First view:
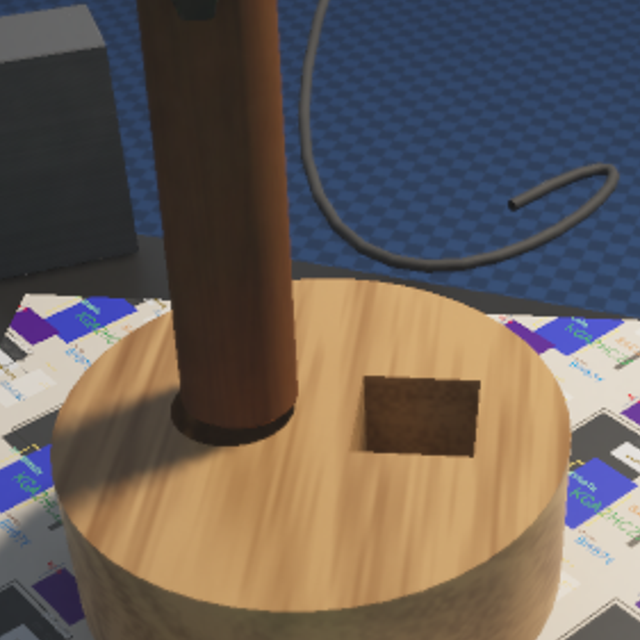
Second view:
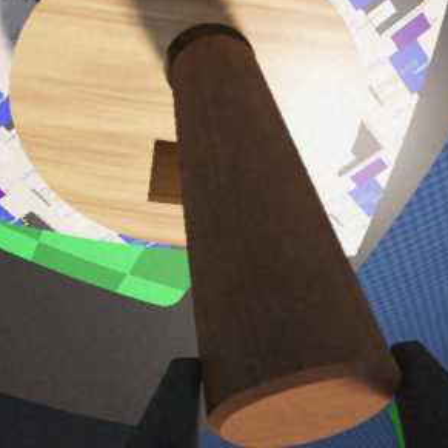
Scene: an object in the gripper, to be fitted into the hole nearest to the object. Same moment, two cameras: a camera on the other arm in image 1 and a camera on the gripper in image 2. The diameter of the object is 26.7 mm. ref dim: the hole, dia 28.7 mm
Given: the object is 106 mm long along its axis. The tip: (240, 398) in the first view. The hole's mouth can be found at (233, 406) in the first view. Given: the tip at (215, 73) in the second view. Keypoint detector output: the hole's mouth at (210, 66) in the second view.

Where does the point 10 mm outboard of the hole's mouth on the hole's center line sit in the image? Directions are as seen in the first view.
(228, 372)
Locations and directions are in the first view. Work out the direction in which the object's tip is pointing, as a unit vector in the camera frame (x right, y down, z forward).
[-0.02, 0.79, 0.61]
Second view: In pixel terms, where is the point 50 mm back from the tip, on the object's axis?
(242, 176)
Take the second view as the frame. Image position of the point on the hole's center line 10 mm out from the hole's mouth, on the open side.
(211, 81)
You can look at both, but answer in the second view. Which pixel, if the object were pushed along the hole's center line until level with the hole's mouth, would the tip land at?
(214, 72)
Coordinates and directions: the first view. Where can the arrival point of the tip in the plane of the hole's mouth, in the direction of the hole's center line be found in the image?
(240, 402)
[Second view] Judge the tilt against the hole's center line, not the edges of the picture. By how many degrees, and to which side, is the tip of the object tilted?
4° to the left
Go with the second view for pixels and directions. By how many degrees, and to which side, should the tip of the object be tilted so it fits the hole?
4° to the right
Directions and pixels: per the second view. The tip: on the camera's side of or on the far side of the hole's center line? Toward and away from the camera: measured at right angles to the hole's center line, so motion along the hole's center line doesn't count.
far side
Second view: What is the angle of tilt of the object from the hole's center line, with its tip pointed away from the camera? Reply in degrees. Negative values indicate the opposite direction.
-1
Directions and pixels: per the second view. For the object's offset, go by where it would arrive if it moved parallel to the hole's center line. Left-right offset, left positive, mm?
-1.2 mm
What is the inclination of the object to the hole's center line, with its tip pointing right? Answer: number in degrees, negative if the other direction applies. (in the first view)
-1
